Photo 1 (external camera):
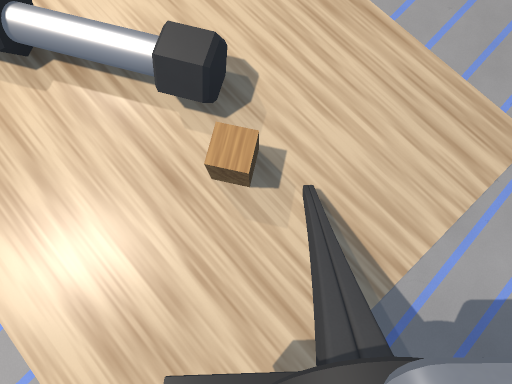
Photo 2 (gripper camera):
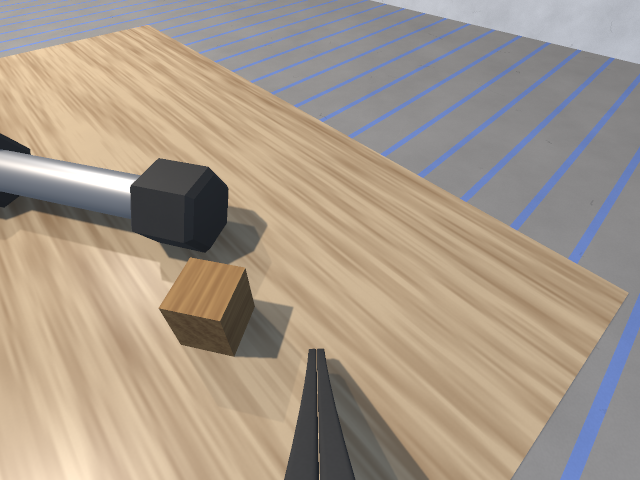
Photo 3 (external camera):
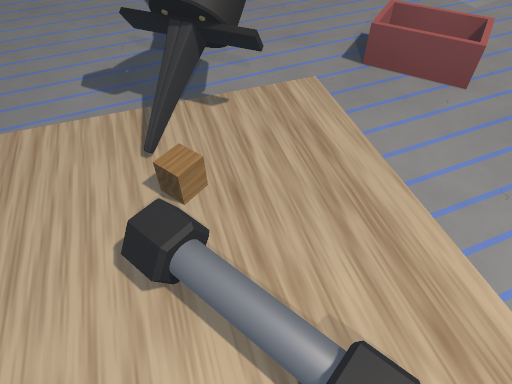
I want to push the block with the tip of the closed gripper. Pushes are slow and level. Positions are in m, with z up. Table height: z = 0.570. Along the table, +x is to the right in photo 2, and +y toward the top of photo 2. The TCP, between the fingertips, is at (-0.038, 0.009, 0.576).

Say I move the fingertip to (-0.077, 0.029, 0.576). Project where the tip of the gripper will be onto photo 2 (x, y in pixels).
(227, 310)

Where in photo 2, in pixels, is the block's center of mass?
(212, 307)

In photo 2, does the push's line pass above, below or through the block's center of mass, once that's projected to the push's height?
Above it

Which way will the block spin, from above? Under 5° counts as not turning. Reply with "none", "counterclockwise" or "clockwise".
counterclockwise
